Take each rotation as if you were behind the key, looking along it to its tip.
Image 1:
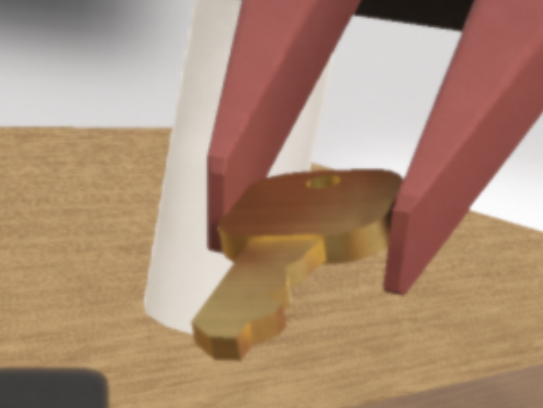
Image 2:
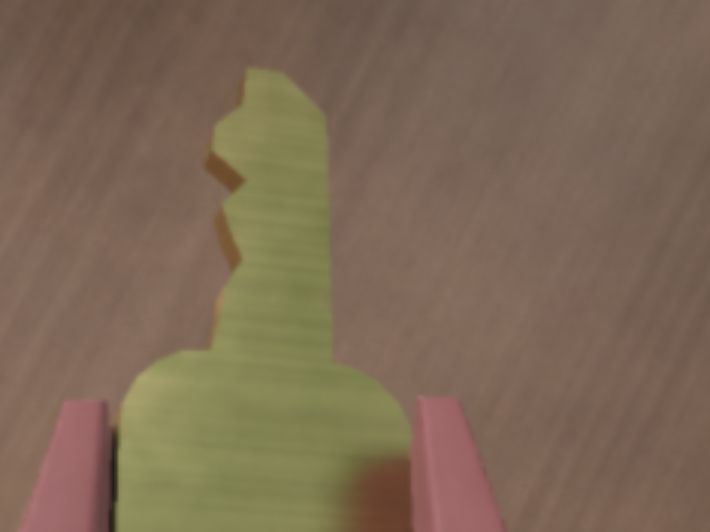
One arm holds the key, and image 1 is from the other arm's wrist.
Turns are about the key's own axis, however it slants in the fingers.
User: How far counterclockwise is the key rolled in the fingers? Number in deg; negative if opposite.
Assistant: -15
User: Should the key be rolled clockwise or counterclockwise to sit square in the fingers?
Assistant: counterclockwise
